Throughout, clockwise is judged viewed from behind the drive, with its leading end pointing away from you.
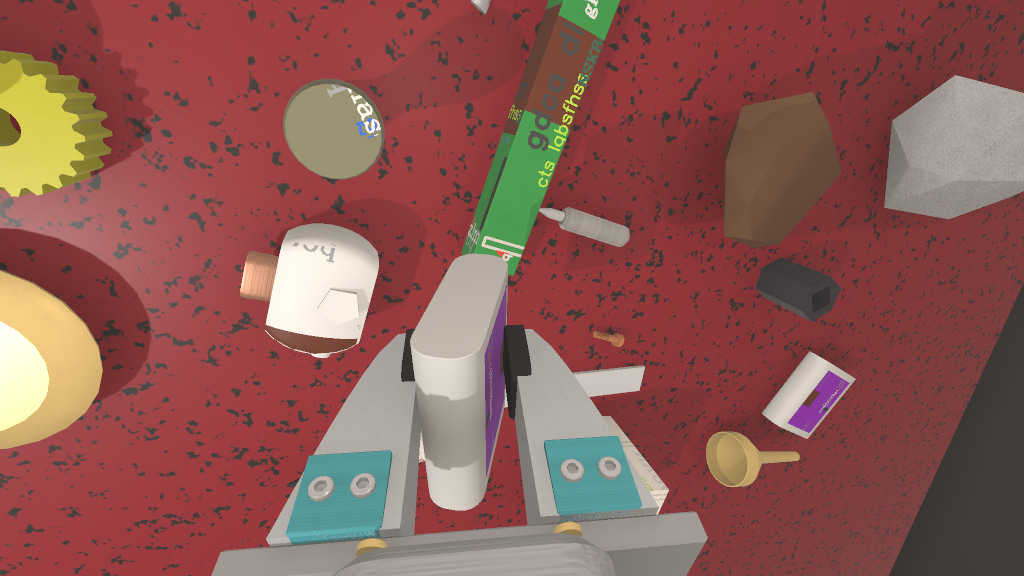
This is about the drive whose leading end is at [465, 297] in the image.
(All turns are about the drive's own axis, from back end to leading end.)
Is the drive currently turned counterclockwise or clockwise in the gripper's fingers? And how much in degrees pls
15° counterclockwise
